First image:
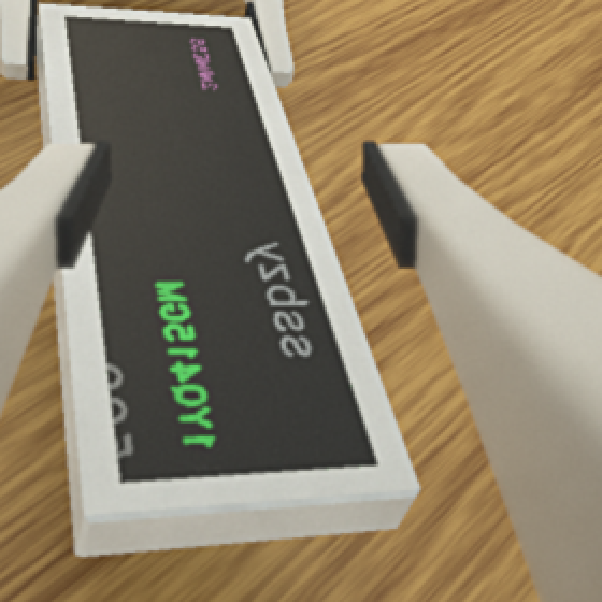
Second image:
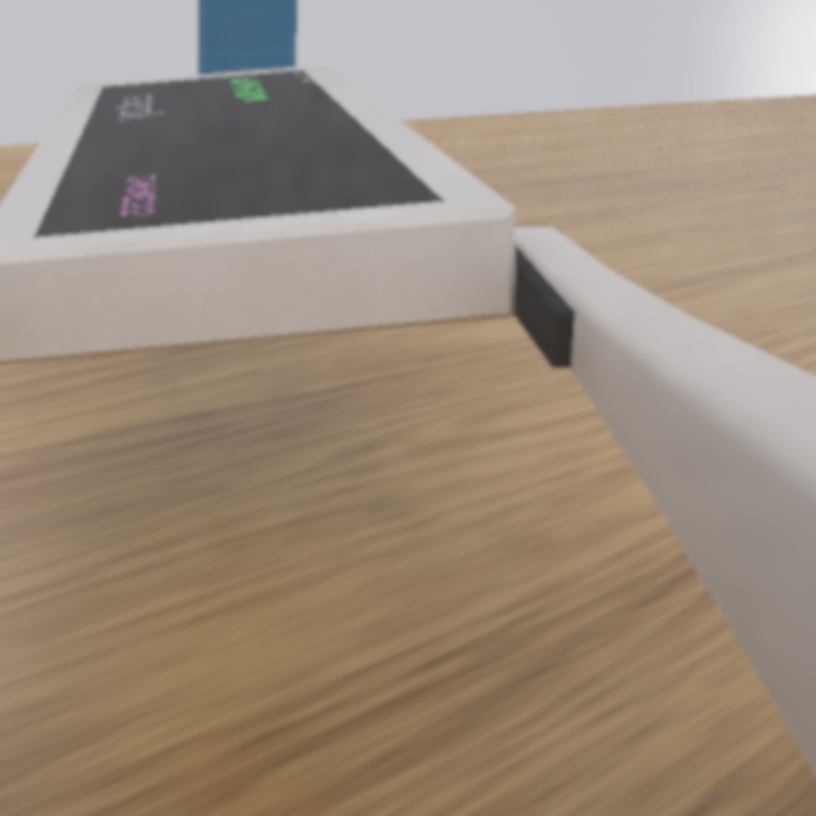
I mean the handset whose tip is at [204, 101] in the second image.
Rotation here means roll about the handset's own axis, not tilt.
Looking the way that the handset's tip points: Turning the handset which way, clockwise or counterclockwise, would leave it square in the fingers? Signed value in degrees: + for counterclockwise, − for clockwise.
-4
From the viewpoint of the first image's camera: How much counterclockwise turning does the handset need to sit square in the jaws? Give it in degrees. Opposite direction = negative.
4
